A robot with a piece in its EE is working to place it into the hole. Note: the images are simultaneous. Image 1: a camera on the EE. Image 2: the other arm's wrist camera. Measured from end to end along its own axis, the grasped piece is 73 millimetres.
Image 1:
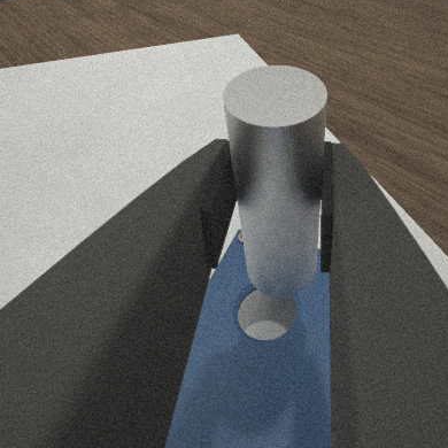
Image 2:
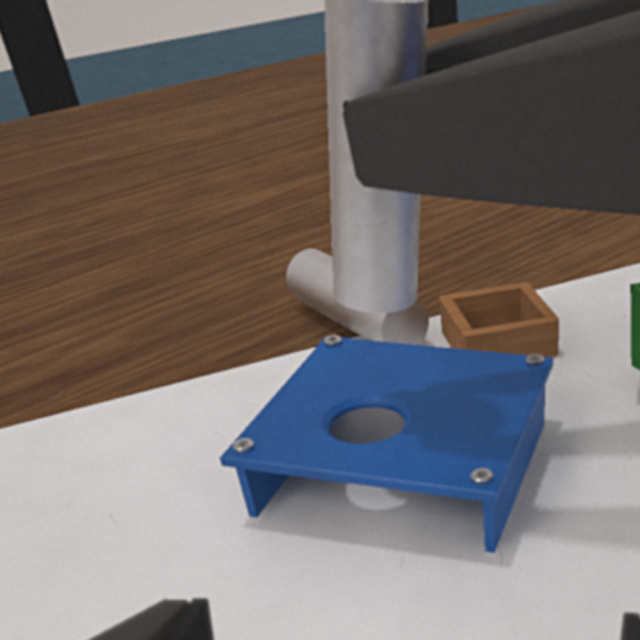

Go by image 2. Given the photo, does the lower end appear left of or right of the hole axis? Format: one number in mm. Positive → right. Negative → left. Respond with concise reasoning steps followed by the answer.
Lower end at (375, 294), hole at (366, 418)
Gap along the axis ≈ 37.1 mm
Pushed straight in, it lands at (389, 405)
Its miss has a component of 24.5 px right
Scale that way ≈ 3.17 px/mm
Offset = 24.5 / 3.17 = 7.7 mm
So: +7.7

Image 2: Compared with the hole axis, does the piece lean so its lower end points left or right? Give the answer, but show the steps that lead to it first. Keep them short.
Lower end at (375, 294)
50 mm back along its center line: (376, 104)
If it were straight, that would be at (351, 103)
The difference has a component of 24.5 px right
At about 3.99 px/mm, that's 24.5 / 3.99 = 6.1 mm
Its upper end leans asin(6.1 / 50) = 7° that way, so its lower end points left
So: left

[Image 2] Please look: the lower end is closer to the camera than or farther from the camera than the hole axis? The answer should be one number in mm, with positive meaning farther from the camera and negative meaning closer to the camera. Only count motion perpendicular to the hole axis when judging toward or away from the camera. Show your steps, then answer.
Image 2: lower end at (375, 294), hole at (366, 418)
Image 1: lower end at (282, 263), hole at (267, 308)
Let g be the gap along the axis, d the offset away from image 2's camera, and s the offset to the right in image 2
s ≈ 7.8 mm
In image 2 it looks 34.8 mm out along the axis: 0.86 g + 0.52 d - 0.01 s = 34.8
In image 1 it looks 6.0 mm across the axis (right is positive): 1.0 d = 6.0
Solving: g = 36.9 mm, d = 6.0 mm
So: +6.0
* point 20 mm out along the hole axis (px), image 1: (265, 277)
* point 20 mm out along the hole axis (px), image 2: (357, 360)
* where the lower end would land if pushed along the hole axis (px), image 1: (283, 324)

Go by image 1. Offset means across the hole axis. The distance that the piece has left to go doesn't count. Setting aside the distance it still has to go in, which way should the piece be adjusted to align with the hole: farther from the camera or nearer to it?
Farther
